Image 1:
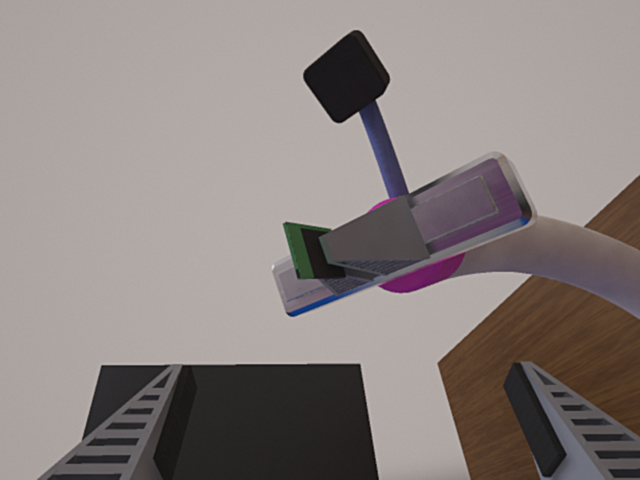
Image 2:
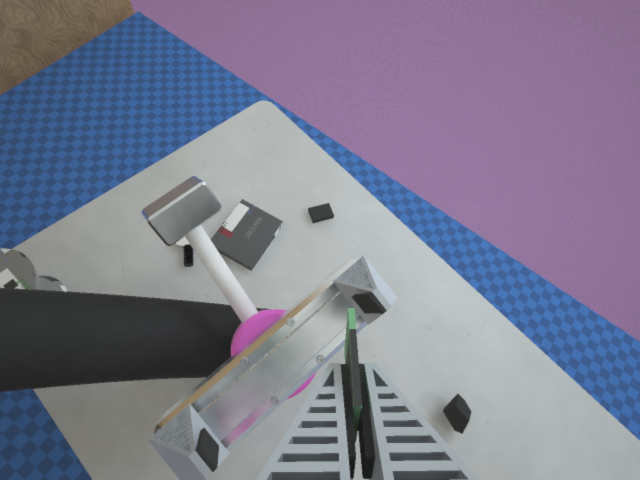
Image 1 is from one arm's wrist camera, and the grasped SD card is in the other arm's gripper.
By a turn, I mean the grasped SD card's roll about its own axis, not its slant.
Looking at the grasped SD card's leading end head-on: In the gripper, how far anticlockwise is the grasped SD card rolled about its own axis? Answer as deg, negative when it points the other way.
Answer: 0
